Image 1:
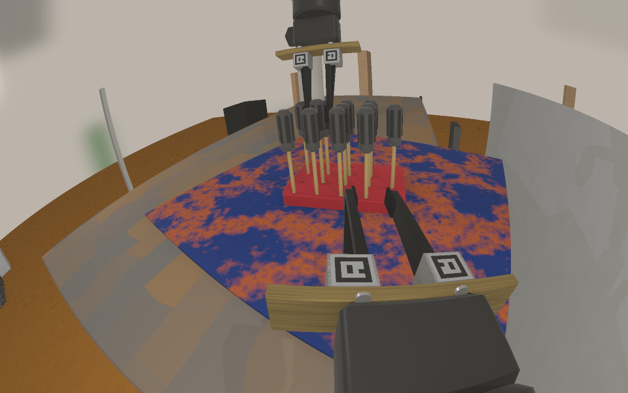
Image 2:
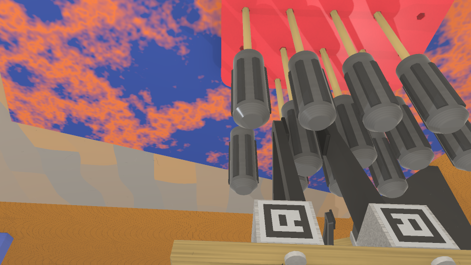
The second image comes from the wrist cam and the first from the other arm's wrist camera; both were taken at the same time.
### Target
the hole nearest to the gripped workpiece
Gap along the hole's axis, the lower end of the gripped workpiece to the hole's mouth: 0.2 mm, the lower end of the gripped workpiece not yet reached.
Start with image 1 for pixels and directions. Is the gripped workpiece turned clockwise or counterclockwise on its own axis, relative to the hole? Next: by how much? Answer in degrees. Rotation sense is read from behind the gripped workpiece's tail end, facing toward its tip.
Can't tell exactly from this view: somewhere between 11.0° clockwise and 34.0° counterclockwise. I'd look again from closer, or from another side.
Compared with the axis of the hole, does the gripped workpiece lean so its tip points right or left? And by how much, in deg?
0.0°
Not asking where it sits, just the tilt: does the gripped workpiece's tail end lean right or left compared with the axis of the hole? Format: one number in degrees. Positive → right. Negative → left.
0.0
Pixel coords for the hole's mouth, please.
(323, 183)
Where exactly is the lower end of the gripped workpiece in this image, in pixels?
(323, 182)
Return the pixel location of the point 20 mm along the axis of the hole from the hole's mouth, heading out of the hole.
(321, 167)
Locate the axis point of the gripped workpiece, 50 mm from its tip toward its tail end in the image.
(319, 141)
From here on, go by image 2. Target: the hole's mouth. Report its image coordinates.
(283, 49)
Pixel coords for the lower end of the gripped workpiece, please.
(283, 49)
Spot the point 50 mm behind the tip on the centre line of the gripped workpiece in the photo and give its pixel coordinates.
(293, 101)
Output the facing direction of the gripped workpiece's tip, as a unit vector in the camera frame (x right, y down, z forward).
[0.00, -0.74, 0.67]
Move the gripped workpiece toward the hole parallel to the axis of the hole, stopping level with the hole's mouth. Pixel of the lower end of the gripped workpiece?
(283, 49)
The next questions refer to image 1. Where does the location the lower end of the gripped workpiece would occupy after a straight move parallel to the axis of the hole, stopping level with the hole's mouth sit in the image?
(323, 183)
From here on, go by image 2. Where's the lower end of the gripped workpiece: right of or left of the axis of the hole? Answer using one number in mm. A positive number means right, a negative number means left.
0.0
